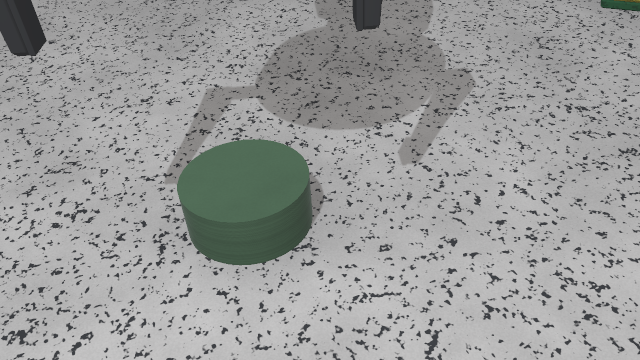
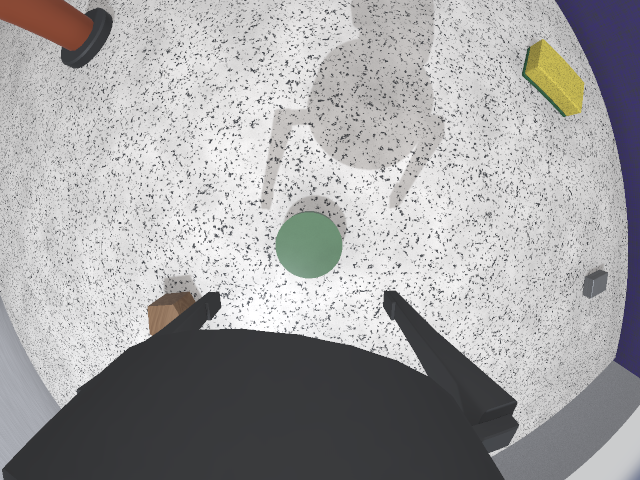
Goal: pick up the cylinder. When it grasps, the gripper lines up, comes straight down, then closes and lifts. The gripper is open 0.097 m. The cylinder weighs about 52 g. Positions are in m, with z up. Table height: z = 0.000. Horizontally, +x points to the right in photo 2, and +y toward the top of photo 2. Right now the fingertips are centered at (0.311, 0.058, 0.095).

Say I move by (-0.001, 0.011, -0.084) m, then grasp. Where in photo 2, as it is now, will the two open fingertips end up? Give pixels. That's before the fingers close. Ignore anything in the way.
(249, 253) and (360, 252)

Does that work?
Yes
